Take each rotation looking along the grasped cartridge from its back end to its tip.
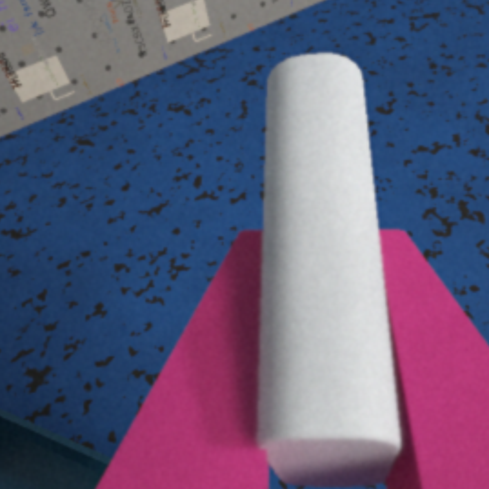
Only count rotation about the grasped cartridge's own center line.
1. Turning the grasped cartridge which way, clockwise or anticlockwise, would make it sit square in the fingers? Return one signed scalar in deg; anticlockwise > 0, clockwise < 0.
-7
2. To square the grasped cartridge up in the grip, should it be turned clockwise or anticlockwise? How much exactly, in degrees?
7° clockwise
